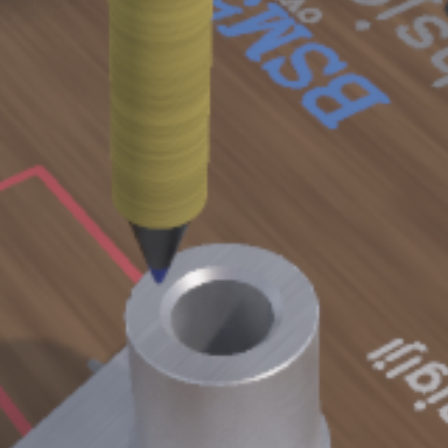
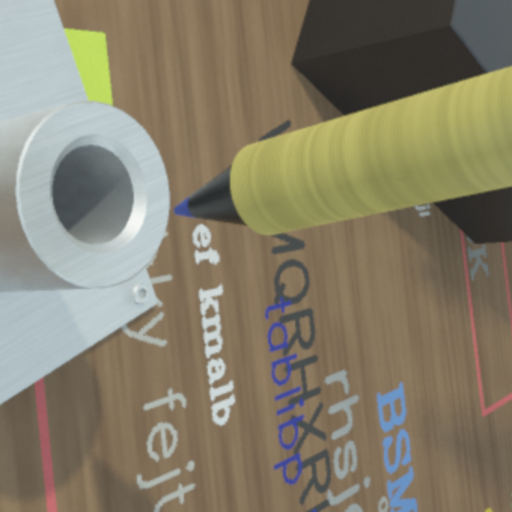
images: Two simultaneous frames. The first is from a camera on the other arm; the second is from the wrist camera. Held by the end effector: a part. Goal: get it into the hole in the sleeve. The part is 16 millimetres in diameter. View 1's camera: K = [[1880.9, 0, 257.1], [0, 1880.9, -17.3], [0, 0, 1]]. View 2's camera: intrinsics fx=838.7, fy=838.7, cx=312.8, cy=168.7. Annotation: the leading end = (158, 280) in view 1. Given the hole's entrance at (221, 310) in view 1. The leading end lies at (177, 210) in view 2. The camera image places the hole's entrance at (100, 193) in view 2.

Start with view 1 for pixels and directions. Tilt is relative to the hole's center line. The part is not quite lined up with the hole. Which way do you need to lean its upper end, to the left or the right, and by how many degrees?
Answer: To the left, 3°
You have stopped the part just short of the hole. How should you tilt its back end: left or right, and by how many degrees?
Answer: Left, 3°
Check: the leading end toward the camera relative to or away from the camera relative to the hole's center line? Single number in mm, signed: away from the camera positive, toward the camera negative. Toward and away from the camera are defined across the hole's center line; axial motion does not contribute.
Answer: -0.8
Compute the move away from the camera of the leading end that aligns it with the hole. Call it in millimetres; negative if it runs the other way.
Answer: 0.8
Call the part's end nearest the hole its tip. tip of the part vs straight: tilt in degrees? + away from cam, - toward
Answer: +4°
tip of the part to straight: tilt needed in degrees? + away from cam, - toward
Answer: -4°
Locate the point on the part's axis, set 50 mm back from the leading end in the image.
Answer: (160, 72)
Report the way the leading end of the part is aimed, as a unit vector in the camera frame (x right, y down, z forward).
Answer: [-0.04, 0.76, 0.64]
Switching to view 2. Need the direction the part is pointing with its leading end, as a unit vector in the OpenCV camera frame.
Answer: [-0.77, 0.20, 0.61]
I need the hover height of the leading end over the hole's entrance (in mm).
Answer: 9.4 mm
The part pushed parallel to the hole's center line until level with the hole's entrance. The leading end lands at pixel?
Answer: (143, 214)
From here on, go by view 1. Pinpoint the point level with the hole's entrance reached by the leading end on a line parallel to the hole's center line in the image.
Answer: (161, 317)
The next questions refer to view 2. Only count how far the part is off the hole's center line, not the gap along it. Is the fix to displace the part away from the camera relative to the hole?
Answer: No
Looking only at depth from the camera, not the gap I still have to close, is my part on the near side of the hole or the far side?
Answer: It's on the far side.
